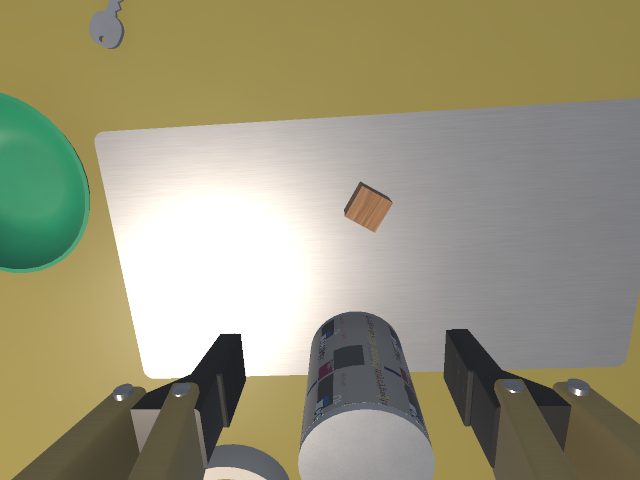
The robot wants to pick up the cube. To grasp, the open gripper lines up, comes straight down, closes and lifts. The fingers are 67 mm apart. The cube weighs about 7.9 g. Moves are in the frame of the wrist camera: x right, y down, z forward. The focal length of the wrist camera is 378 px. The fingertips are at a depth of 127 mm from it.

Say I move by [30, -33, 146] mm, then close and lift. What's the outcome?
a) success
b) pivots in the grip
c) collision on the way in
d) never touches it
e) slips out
d

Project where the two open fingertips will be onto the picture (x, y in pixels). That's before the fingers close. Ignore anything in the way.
[326, 248] and [419, 246]

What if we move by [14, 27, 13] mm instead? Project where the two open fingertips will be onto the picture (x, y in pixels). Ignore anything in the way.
[287, 419] and [470, 418]

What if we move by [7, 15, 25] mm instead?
[272, 374] and [440, 371]

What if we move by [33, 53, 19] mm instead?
[338, 478] and [515, 478]

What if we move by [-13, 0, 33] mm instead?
[229, 332] and [387, 329]

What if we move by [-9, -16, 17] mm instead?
[228, 300] and [404, 296]

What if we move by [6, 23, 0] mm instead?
[261, 424] and [462, 422]

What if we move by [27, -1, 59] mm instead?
[322, 318] and [460, 315]
